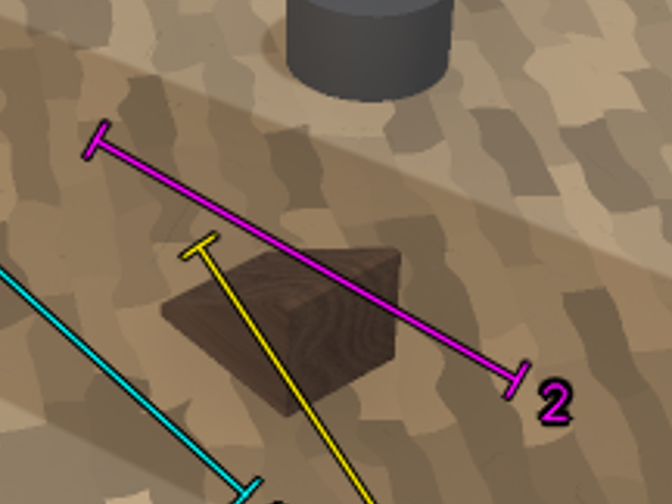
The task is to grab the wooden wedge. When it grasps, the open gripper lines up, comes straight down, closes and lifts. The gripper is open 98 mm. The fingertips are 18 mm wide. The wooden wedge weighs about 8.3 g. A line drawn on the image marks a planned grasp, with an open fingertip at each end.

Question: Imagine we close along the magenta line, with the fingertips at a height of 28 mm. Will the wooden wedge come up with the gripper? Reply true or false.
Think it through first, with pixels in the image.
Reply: Open fingertips: (96, 140) and (516, 380)
Way in: clear.
Between the pads: nothing. They close 3 mm short of it.
Answer: false
